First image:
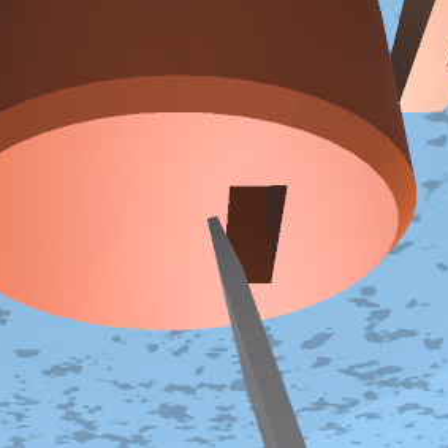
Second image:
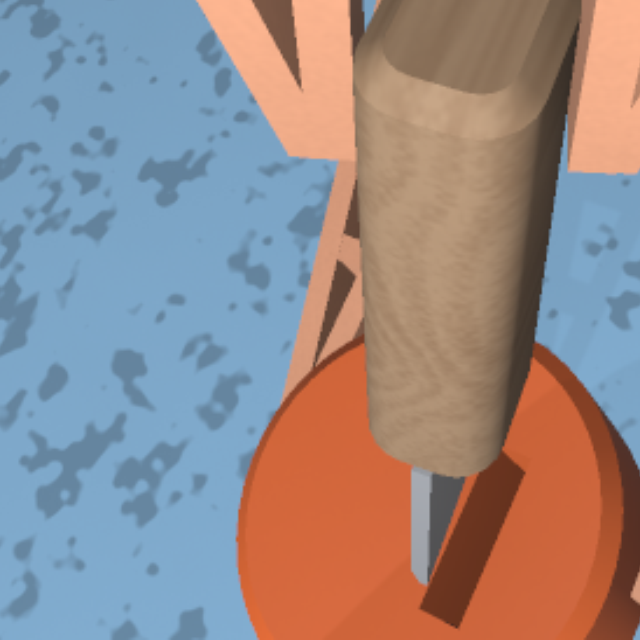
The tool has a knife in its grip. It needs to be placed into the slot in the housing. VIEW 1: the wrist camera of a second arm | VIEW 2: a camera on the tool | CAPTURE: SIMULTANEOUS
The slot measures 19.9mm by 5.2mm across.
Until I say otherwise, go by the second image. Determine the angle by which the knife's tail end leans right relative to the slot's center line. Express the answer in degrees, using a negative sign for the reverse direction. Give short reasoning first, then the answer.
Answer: Tip at [444, 526]
50 mm back along its center line: [455, 306]
If it were straight, that would be at [270, 412]
The difference has a component of 167.6 px right
At about 11.15 px/mm, that's 167.6 / 11.15 = 15.0 mm
Its tail end leans asin(15.0 / 50) = 17° that way, so its tip points left
Answer: 17
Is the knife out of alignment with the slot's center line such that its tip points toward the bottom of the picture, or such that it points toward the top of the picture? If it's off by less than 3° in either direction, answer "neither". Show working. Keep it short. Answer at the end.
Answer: Tip at [444, 526]
50 mm back along its center line: [455, 306]
If it were straight, that would be at [270, 412]
The difference has a component of 103.2 px toward the top of the picture
At about 11.6 px/mm, that's 103.2 / 11.6 = 8.9 mm
Its tail end leans asin(8.9 / 50) = 10° that way, so its tip points toward the bottom of the picture
Answer: down
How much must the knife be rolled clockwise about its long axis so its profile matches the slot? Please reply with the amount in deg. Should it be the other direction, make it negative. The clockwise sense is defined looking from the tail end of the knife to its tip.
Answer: 8
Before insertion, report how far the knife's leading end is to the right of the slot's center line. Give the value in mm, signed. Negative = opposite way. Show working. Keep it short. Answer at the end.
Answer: Tip at [444, 526], slot at [475, 532]
Gap along the axis ≈ 2.3 mm
Pushed straight in, it lands at [450, 530]
Its miss has a component of 26.0 px left
Scale that way ≈ 8.4 px/mm
Offset = 26.0 / 8.4 = 3.1 mm
Answer: -3.1
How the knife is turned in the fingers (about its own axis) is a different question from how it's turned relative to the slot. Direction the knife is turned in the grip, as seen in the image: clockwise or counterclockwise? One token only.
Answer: clockwise
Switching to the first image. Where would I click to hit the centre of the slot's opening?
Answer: [252, 238]
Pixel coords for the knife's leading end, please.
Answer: [222, 265]
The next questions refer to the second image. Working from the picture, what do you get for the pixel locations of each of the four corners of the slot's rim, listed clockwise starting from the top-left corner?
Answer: [492, 441], [531, 458], [458, 629], [418, 608]
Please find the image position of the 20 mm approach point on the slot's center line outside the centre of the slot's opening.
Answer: [422, 495]
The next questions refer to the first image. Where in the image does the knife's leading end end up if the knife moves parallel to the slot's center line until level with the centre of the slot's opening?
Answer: [221, 243]
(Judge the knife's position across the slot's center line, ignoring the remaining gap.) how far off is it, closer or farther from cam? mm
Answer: farther, 0.8 mm
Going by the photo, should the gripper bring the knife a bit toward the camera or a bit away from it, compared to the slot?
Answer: A bit toward the camera, 0.8 mm.
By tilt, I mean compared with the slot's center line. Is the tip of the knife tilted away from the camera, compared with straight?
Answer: Yes
